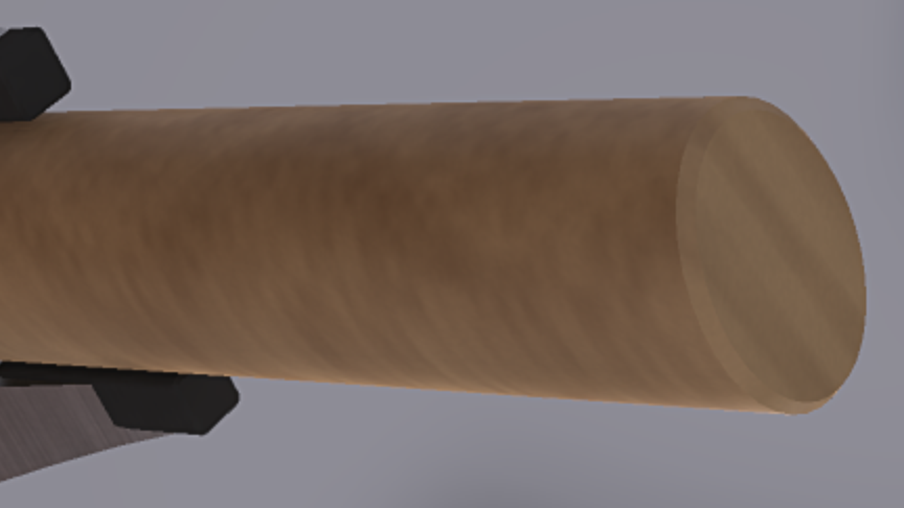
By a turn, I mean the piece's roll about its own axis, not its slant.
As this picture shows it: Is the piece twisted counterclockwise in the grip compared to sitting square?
yes
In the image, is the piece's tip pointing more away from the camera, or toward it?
toward
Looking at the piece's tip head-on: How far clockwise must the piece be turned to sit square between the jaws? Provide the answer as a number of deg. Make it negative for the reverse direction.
20.1
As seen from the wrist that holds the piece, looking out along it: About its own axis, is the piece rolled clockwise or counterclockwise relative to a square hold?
clockwise
